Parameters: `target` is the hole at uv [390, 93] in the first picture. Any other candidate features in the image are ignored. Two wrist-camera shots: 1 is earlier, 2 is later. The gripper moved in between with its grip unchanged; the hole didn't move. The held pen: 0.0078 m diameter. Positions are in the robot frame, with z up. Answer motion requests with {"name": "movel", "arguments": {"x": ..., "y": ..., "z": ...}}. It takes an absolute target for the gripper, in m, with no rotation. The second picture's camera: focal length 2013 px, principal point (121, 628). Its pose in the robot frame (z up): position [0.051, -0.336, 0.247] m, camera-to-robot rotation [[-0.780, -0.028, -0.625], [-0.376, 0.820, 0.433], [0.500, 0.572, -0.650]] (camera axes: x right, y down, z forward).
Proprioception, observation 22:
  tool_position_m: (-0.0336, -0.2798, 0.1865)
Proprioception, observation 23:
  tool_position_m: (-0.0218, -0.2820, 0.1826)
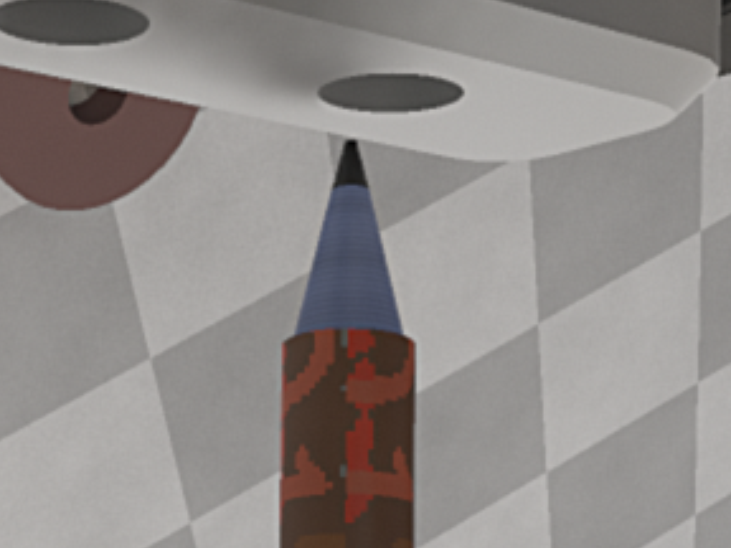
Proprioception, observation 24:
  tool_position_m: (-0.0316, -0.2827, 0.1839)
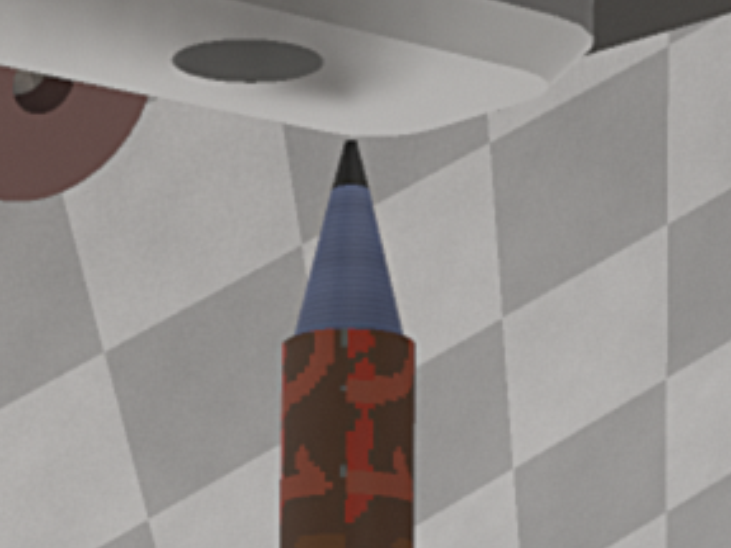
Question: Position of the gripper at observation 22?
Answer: (-0.0336, -0.2798, 0.1865)

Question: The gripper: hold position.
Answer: {"name": "movel", "arguments": {"x": -0.0316, "y": -0.2827, "z": 0.1839}}
